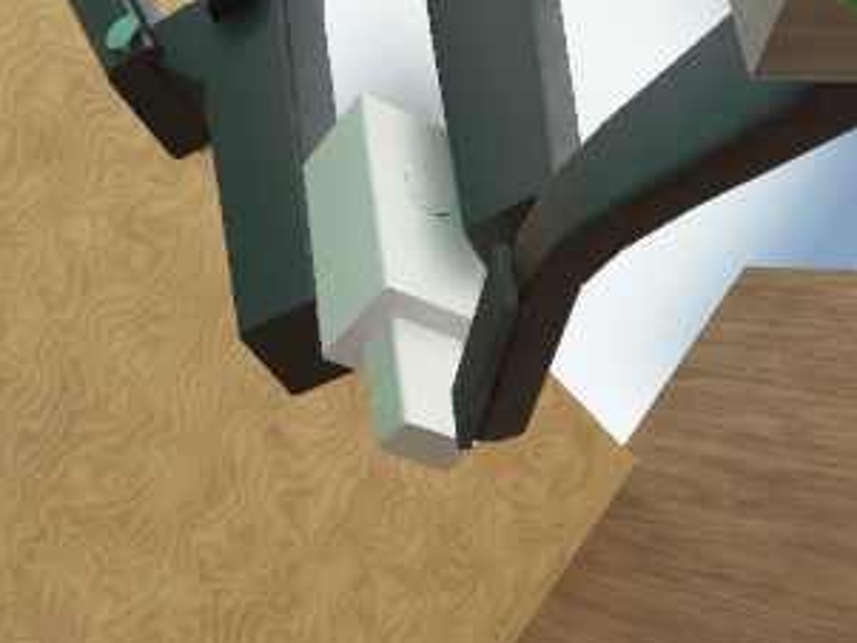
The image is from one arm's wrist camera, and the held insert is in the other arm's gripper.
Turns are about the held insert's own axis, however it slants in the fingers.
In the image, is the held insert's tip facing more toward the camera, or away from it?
toward

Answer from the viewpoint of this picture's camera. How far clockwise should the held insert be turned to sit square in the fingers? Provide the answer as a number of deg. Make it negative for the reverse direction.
28
